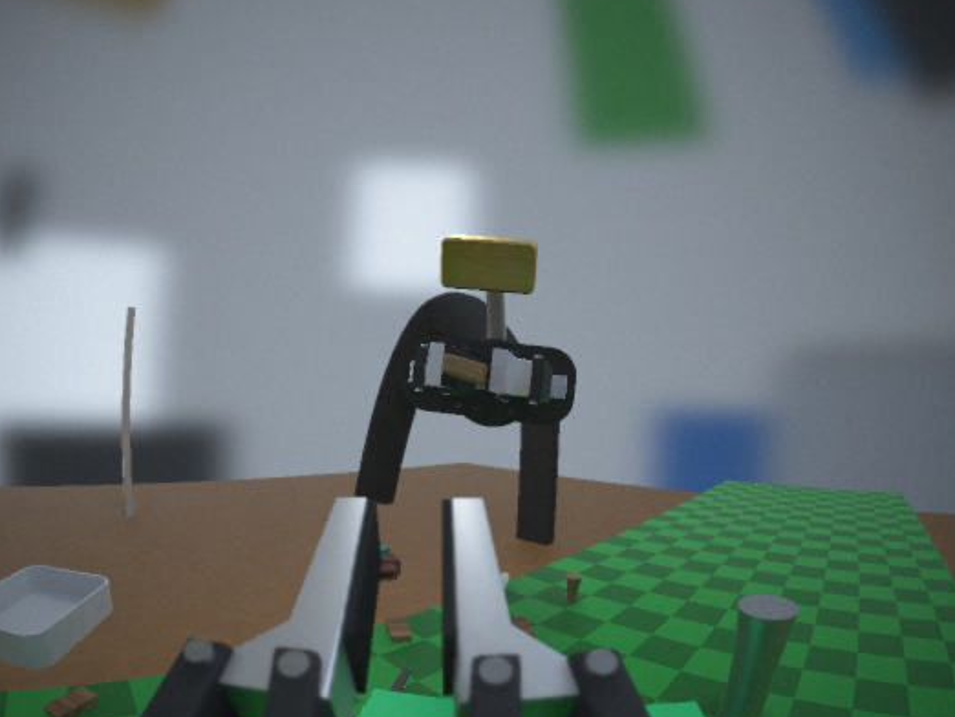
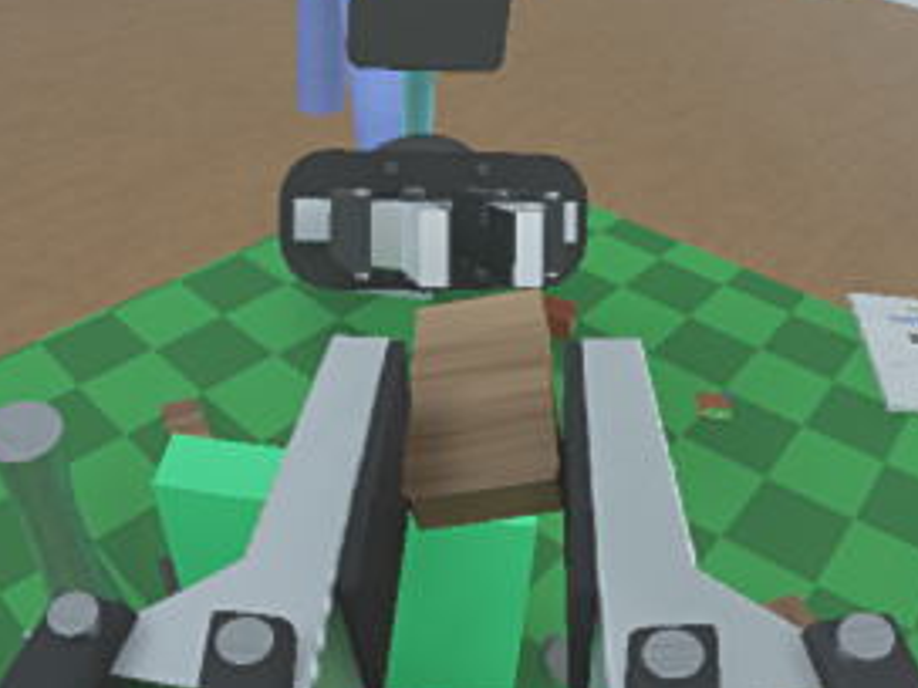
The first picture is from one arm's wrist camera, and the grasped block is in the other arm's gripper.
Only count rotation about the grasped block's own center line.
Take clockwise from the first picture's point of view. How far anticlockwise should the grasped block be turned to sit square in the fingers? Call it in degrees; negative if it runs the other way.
10
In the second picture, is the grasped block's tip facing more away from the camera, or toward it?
away
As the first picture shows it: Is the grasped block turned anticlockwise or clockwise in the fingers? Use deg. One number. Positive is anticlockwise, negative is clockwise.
-10
